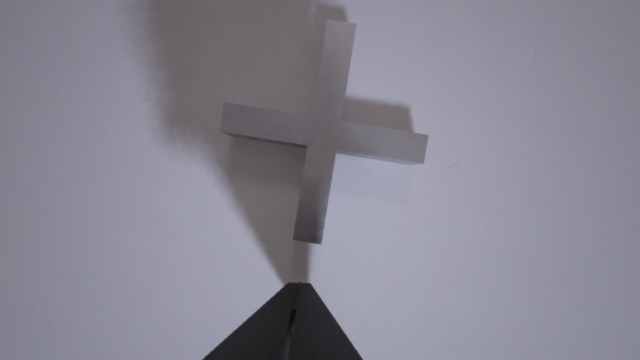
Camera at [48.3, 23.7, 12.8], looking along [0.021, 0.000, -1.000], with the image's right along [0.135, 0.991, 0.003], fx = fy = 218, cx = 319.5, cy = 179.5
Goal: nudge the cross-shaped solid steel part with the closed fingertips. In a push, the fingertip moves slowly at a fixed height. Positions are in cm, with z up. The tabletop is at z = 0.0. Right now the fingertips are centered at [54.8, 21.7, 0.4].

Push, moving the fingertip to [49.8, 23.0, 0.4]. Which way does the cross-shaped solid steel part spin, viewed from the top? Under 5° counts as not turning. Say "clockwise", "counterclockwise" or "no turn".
no turn

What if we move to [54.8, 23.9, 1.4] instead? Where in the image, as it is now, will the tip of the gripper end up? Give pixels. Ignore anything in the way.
[339, 298]

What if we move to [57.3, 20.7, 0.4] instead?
[287, 337]
